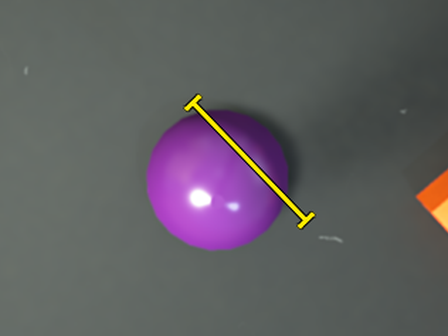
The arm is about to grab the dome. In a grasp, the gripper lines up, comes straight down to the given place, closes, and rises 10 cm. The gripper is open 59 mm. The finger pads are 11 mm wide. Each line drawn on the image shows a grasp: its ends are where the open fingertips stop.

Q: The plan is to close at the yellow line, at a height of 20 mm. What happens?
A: It slips out of the fingers as they lift.
